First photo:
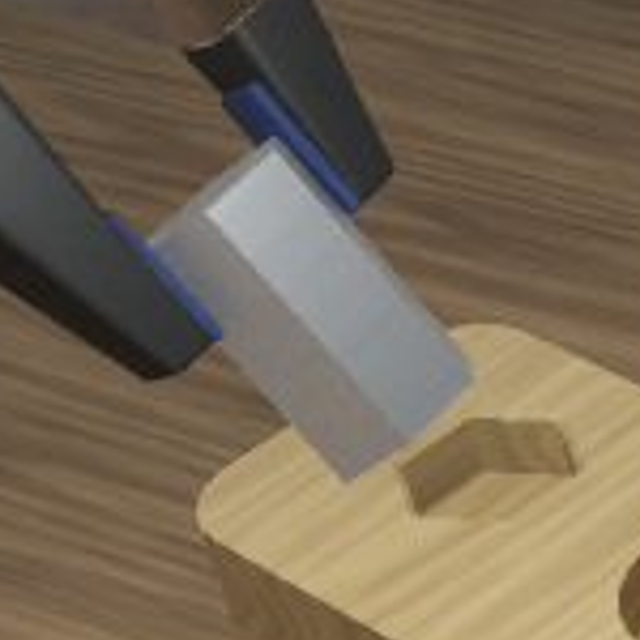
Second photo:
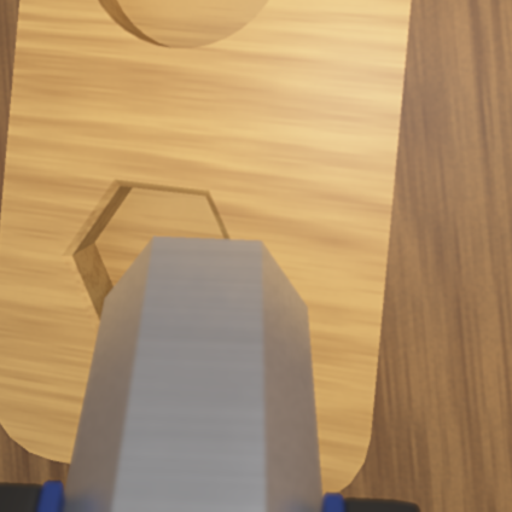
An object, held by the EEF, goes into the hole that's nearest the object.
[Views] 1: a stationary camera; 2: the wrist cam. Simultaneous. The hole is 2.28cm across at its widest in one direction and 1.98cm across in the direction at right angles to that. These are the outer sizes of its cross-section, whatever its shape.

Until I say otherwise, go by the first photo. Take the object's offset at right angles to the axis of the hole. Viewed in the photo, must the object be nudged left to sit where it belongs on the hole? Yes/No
No
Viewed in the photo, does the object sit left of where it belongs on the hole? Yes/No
Yes
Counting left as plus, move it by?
-8 mm
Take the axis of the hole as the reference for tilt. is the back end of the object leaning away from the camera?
yes
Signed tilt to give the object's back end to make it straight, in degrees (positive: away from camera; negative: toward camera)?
-23°
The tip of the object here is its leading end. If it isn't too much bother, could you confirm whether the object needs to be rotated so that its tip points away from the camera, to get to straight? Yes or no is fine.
Yes
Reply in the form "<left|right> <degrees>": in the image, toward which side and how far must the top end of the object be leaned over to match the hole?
right 26
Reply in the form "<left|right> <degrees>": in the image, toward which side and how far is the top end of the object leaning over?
left 26
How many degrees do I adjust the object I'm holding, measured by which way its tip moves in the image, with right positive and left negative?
-26°
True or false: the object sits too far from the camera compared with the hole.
False
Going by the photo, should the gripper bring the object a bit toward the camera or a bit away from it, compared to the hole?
A bit away from the camera, 6 mm.
